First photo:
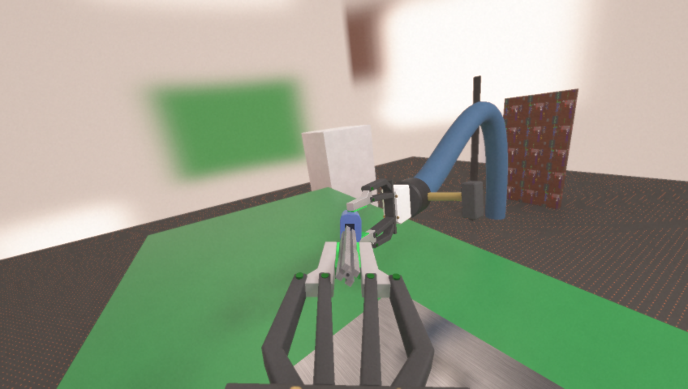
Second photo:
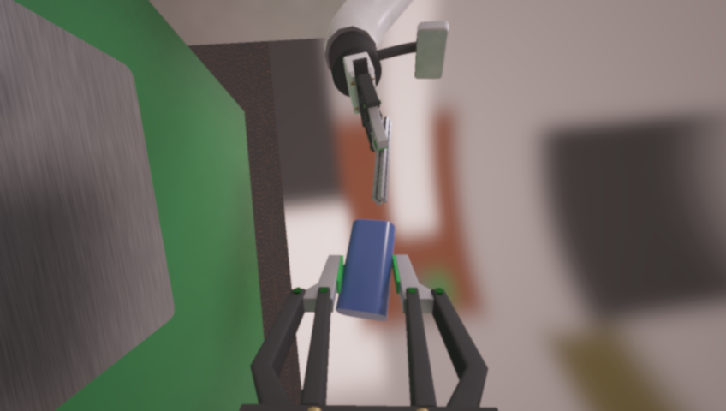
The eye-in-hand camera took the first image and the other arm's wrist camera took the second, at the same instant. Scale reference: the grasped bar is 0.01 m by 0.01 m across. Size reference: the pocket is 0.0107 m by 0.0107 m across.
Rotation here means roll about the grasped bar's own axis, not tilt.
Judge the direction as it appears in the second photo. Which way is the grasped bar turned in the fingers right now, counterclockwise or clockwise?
Counterclockwise
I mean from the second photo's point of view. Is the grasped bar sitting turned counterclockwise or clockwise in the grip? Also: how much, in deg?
32° counterclockwise
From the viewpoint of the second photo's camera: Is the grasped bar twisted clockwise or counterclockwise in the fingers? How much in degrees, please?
32° counterclockwise
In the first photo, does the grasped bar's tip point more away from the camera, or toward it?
Away
